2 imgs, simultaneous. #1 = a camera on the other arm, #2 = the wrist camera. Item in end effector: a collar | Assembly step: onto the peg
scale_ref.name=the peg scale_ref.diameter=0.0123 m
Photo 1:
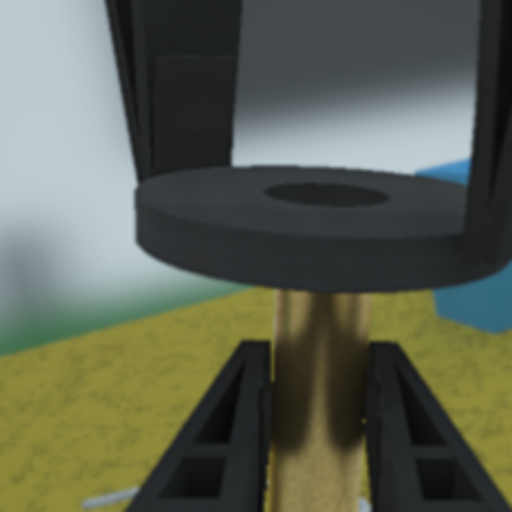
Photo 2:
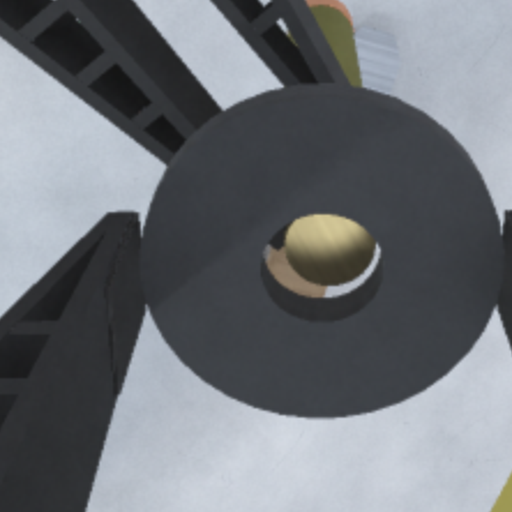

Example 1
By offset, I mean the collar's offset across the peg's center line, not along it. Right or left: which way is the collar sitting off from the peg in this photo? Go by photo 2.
left
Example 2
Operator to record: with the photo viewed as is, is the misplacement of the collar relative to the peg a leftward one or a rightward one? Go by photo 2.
Leftward
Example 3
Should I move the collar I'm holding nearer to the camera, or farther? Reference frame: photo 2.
I should move it farther.
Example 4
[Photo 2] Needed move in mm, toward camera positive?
-2.0 mm
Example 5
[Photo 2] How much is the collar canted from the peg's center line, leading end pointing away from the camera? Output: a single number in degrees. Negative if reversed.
0
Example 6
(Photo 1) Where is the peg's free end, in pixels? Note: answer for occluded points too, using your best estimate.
(325, 263)
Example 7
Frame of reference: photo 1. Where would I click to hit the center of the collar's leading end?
(324, 239)
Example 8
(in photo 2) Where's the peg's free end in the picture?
(330, 246)
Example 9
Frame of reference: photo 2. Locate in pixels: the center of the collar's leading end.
(321, 247)
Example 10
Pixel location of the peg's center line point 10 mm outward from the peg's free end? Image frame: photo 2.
(332, 286)
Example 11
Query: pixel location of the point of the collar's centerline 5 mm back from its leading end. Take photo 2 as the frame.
(322, 266)
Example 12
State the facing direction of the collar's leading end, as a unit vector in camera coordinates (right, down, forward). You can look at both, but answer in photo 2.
[-0.01, -0.34, 0.94]
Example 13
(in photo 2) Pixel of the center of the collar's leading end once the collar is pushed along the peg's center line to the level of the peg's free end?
(321, 233)
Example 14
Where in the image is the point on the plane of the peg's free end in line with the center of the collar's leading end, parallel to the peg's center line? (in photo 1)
(323, 267)
